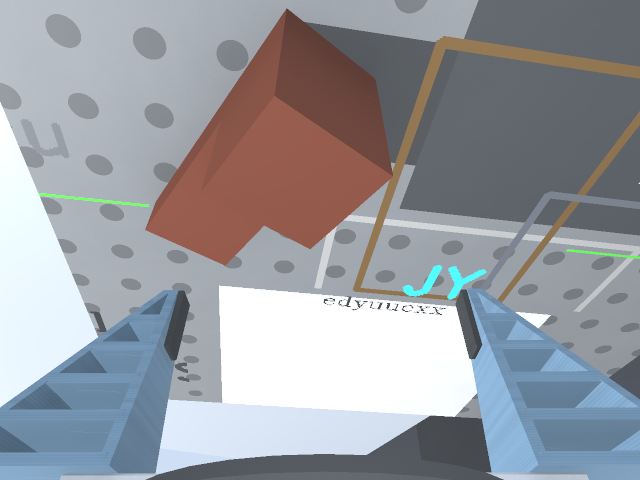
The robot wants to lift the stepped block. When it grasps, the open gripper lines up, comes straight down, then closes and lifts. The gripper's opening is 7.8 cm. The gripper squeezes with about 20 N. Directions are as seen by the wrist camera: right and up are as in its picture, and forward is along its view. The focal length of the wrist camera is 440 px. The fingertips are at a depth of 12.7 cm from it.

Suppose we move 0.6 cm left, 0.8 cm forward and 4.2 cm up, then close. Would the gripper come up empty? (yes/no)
no

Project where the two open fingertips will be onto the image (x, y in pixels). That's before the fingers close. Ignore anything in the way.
[175, 158] and [429, 157]

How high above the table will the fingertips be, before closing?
3.2 cm
